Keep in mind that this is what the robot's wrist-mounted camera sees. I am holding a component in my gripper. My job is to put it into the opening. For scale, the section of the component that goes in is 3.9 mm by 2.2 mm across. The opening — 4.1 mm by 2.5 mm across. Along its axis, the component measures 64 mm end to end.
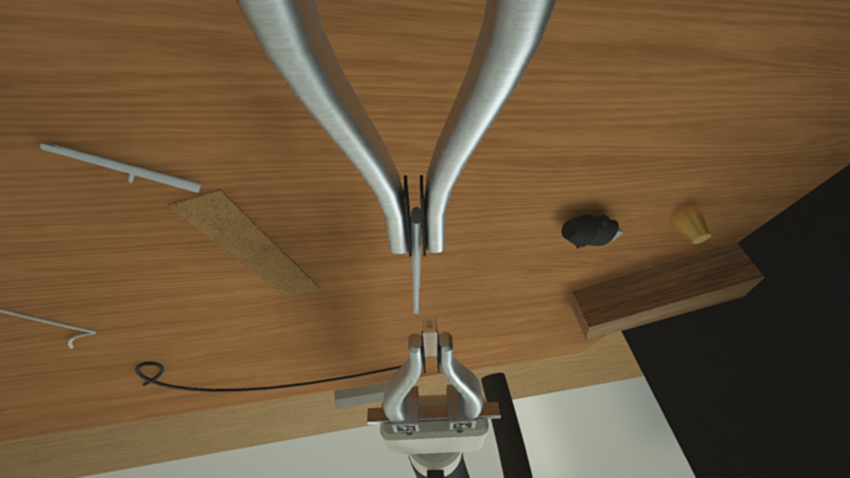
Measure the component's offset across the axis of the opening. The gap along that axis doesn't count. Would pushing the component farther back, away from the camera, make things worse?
Yes

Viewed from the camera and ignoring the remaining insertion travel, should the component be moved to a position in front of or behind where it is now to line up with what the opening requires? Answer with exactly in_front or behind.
in_front

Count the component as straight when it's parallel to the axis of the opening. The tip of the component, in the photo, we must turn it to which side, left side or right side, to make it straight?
right

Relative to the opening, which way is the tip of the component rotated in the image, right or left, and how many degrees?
Left, 3 degrees

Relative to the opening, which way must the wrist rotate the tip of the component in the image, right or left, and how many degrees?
Right, 3 degrees

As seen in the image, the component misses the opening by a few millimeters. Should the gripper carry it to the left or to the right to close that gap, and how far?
To the right, 5.5 mm

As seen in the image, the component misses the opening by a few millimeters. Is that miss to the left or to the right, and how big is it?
To the left, 5.5 mm

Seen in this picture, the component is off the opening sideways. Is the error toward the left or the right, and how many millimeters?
Toward the left, 5.5 mm

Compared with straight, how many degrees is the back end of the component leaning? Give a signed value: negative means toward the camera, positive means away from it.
-4°
